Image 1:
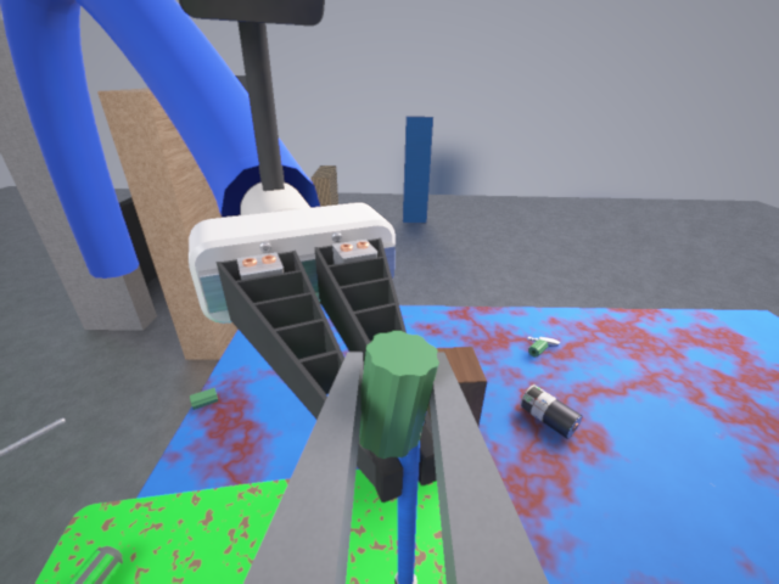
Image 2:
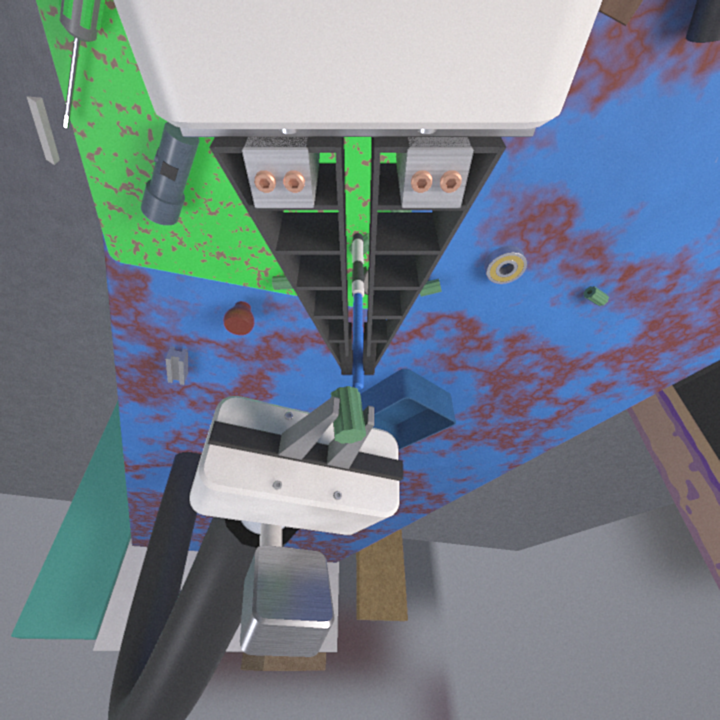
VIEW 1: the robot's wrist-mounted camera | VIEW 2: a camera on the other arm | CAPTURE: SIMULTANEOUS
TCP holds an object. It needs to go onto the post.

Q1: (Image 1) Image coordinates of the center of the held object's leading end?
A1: (387, 432)
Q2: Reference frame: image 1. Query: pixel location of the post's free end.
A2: (409, 423)
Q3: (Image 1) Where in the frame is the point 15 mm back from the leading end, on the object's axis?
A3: (397, 382)
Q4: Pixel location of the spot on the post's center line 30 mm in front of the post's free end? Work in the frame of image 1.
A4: (411, 316)
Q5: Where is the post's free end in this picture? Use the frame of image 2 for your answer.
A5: (357, 388)
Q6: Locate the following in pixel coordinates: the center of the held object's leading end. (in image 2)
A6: (344, 393)
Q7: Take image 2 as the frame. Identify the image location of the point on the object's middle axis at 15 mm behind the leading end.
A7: (348, 421)
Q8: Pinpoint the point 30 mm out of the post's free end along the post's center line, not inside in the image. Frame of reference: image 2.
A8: (357, 443)
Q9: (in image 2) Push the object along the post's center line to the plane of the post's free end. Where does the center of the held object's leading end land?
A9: (344, 390)
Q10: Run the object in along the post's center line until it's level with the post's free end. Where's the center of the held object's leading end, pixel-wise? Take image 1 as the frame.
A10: (387, 438)
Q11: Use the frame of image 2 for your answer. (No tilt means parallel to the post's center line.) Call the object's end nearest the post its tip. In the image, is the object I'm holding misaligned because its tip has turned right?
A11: No
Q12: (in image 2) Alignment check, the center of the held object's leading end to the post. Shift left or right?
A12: right
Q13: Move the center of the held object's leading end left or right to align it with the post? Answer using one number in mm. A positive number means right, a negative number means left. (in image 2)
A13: +6.3
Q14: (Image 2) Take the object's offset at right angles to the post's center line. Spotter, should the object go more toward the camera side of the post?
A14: Yes
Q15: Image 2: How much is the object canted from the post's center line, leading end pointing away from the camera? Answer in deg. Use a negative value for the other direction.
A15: -3.8
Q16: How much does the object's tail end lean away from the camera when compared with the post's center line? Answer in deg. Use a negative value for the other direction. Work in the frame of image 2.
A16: +3.8
